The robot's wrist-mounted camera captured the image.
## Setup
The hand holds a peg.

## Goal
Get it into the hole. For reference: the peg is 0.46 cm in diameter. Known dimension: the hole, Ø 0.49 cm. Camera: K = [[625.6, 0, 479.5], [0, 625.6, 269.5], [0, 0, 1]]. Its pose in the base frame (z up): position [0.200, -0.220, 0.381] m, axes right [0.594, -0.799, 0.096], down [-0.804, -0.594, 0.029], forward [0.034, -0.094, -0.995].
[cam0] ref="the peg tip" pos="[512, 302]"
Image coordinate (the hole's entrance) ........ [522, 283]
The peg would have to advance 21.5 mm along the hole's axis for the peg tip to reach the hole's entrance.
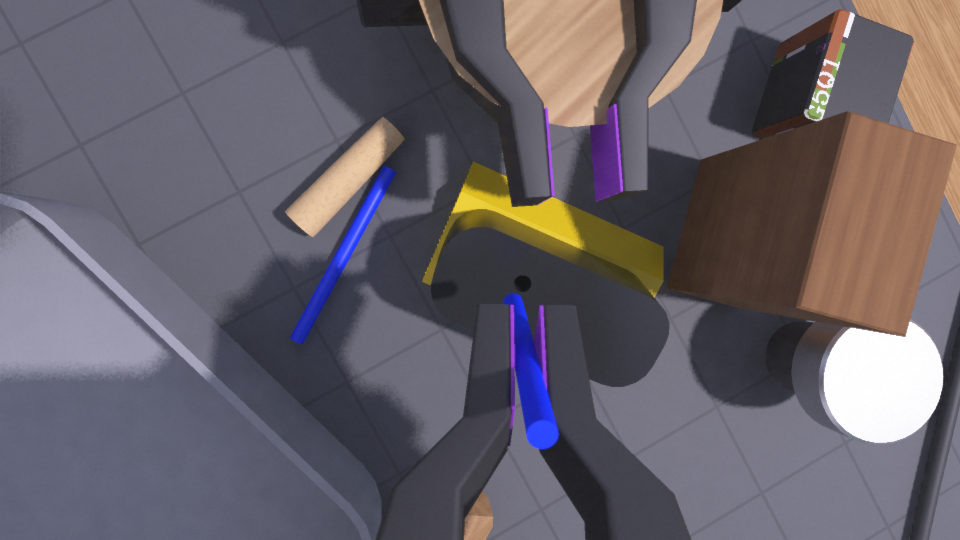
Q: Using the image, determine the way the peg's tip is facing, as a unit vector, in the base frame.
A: [0.23, 0.08, -0.97]
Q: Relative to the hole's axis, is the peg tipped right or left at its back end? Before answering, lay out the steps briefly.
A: Tip at [512, 302]
50 mm back along its center line: [533, 395]
If it were straight, that would be at [524, 398]
The difference has a component of 9.2 px right
At about 6.05 px/mm, that's 9.2 / 6.05 = 1.5 mm
Its back end leans asin(1.5 / 50) = 2° that way, so its tip points left
So: Right
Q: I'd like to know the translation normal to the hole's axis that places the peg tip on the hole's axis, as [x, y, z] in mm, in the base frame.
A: [0.7, -3.9, 0.0]
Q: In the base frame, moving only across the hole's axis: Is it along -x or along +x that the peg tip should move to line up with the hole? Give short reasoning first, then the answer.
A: Move right ≈ 3.2 mm, along [0.71, -0.69, 0.14]
Move to the far side ≈ 2.3 mm, along [-0.66, -0.72, -0.22]
x: 3.2 × 0.71 + 2.3 × -0.66 = 0.8 mm
So: +x
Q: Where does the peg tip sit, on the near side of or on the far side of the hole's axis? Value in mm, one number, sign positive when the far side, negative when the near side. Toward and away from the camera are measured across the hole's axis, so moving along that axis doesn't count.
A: -2.3
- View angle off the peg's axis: 18 deg
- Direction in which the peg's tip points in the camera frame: [-0.02, -0.26, 0.97]
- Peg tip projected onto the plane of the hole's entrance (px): [509, 277]
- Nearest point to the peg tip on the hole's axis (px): [527, 309]
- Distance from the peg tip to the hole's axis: 4.0 mm
